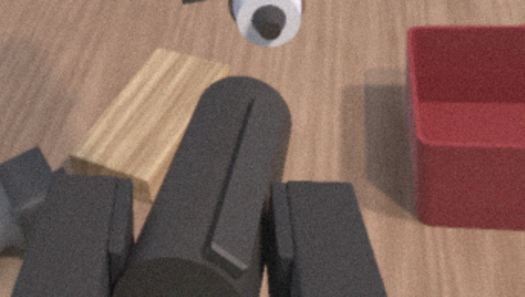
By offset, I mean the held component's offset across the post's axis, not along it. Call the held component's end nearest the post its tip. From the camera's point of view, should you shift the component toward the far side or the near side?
The near side
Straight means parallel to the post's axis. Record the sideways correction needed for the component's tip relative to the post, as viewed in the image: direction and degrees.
Left, 10°
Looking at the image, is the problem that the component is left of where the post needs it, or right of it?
It's left of it.
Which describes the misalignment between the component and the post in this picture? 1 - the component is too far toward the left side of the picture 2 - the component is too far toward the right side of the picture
1
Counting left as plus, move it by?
-7.2 mm
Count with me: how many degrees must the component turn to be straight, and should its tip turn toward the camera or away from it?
10 degrees, toward the camera.
